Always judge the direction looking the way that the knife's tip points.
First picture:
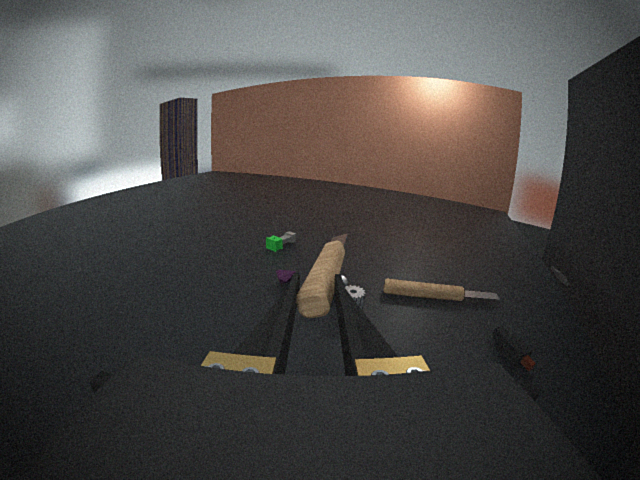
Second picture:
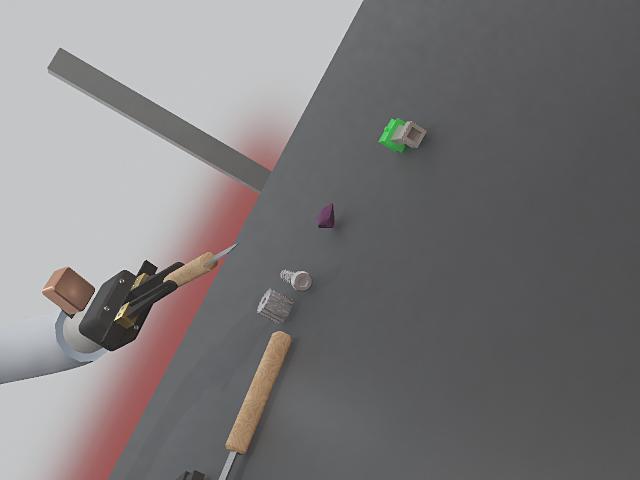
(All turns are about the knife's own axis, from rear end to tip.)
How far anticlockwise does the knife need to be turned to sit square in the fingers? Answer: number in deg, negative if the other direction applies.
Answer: -19
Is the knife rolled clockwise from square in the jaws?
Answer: No
